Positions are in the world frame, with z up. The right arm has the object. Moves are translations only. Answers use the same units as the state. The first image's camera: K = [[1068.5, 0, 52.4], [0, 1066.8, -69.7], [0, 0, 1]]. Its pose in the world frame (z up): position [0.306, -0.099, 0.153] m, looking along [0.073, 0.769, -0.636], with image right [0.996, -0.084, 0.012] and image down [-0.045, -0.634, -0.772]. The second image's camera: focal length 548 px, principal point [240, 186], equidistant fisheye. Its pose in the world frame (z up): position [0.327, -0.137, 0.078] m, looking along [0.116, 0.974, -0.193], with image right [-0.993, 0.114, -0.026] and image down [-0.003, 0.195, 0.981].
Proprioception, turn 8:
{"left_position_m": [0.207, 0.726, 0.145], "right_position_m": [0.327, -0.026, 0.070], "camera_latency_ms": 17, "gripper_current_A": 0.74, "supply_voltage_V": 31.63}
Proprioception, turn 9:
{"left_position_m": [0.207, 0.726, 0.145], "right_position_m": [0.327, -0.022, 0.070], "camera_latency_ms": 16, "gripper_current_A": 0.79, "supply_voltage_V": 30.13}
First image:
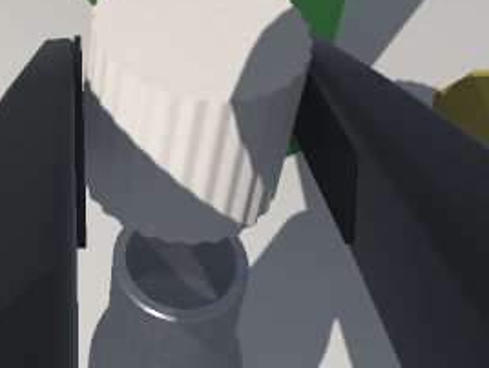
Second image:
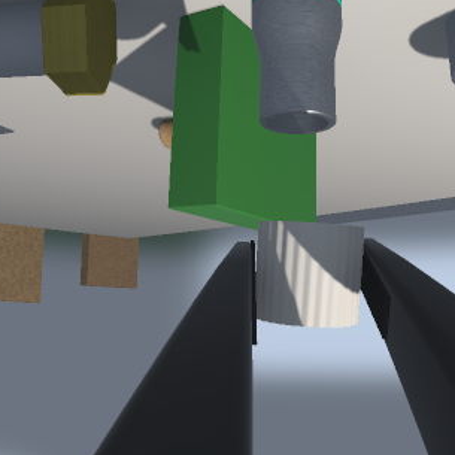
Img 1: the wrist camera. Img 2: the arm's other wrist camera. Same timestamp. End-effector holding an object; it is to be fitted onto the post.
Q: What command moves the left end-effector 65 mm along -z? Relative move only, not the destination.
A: [0.000, 0.000, -0.065]

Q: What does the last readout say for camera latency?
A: 16 ms

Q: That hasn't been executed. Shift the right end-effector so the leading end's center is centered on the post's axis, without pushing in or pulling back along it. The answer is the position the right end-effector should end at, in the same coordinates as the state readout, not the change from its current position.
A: [0.330, -0.019, 0.070]
